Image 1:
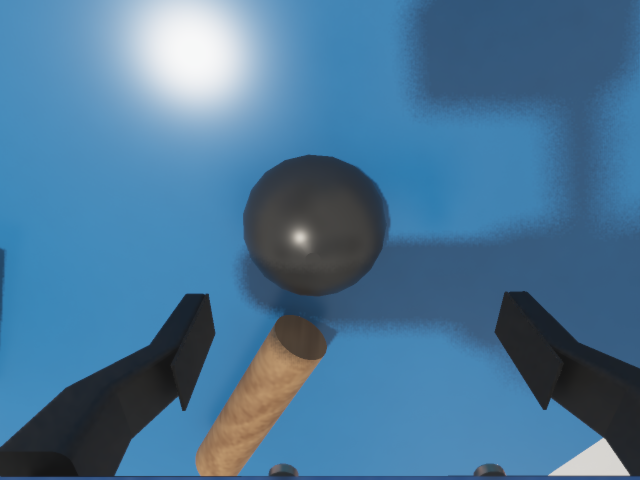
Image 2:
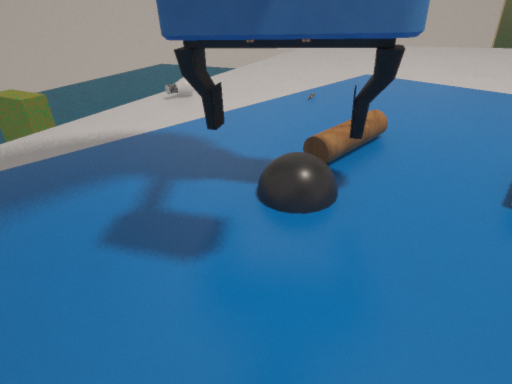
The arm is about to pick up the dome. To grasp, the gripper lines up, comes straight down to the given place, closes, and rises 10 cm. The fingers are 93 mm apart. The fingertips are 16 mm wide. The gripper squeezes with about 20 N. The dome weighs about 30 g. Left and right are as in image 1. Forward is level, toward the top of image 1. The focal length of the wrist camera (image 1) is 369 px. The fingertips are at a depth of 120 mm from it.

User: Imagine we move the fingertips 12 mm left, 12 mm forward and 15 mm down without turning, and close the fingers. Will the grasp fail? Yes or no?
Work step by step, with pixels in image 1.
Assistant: Open fingertips: [183, 259] and [451, 257]
Their height above the table: 27 mm
Way in: clear.
The fingers overlap it by 2 mm from their tips.
They meet a corner or a slope.
That's too steep for friction to hold.
Answer: Yes
